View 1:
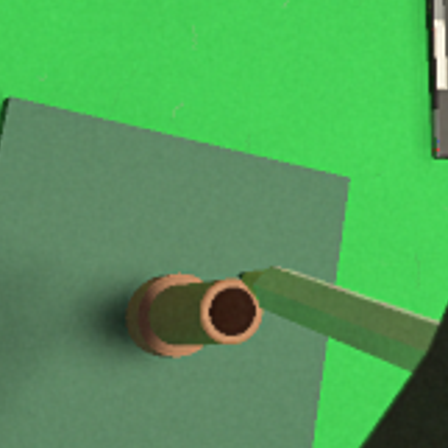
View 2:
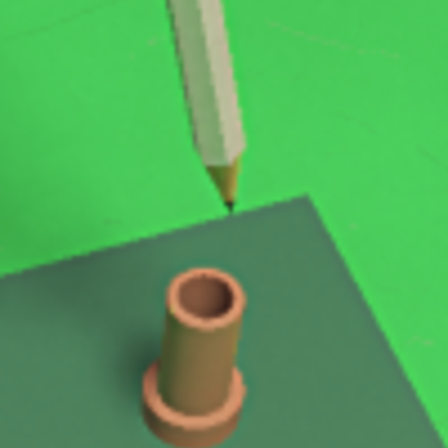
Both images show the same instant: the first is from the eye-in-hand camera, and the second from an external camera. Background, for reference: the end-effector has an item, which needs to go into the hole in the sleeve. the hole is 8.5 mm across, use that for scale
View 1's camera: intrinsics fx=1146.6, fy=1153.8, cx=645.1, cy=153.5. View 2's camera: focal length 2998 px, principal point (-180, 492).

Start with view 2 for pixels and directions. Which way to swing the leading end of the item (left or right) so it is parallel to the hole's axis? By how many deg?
Left, 11°
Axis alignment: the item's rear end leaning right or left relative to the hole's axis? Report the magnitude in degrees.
Left, 11°
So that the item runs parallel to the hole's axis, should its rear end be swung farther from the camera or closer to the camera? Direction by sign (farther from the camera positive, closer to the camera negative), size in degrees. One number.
4
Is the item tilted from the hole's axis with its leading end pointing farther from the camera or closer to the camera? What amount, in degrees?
Farther, 4°
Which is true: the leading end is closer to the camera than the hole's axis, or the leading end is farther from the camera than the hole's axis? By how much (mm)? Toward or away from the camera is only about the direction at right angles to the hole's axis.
Farther, 6.9 mm
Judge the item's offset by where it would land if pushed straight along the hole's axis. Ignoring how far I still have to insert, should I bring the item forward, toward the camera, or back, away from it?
I should bring it forward.
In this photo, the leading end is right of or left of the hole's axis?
Right
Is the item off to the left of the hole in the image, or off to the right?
It's off to the right.
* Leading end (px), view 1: (240, 275)
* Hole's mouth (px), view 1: (232, 311)
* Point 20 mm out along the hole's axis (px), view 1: (288, 307)
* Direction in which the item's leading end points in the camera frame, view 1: [-0.65, -0.06, 0.76]
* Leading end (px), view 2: (230, 210)
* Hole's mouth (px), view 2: (205, 296)
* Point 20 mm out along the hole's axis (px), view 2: (217, 209)
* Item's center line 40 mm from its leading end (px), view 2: (198, 29)
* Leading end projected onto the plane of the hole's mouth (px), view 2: (223, 262)
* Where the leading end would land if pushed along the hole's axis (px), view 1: (208, 278)
